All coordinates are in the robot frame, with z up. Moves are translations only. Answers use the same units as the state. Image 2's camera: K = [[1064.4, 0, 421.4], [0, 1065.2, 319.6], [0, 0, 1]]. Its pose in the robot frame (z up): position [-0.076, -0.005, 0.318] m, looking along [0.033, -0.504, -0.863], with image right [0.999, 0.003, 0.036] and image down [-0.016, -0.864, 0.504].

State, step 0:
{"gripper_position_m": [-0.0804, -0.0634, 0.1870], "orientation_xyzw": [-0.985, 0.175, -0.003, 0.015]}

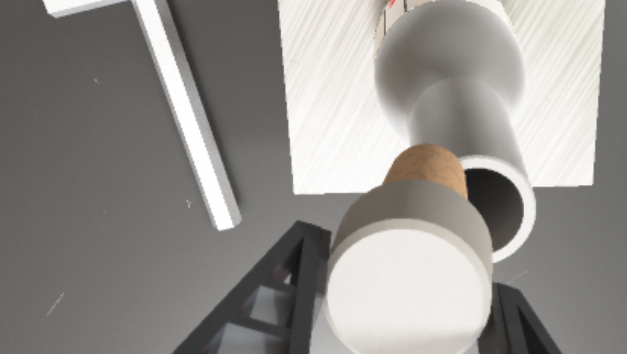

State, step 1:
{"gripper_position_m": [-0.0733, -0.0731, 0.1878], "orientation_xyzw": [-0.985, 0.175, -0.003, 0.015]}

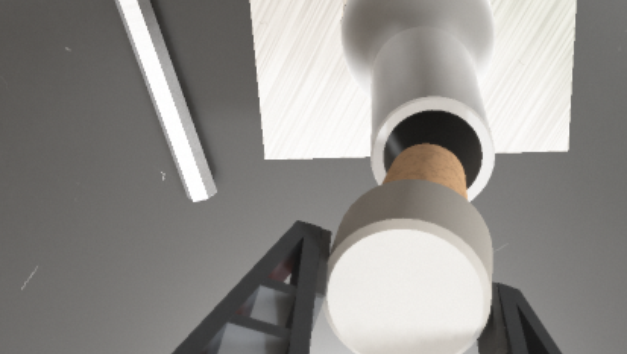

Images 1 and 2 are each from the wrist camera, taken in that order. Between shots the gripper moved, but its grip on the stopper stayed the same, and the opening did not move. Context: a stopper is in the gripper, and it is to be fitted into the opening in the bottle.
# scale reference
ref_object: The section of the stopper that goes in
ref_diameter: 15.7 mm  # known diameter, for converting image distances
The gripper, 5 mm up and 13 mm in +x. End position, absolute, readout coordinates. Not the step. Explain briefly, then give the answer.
Now at [-0.0733, -0.0731, 0.1878]
Move by [0.0130, 0.0000, 0.0050]
x: -0.0733 + 0.0130 = -0.0603
y: -0.0731 + 0.0000 = -0.0731
z: 0.1878 + 0.0050 = 0.1928
So: [-0.0603, -0.0731, 0.1928]
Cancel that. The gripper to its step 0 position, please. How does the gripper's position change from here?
[-0.0071, 0.0097, -0.0008]
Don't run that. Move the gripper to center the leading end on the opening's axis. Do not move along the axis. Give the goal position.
[-0.0722, -0.0702, 0.1878]
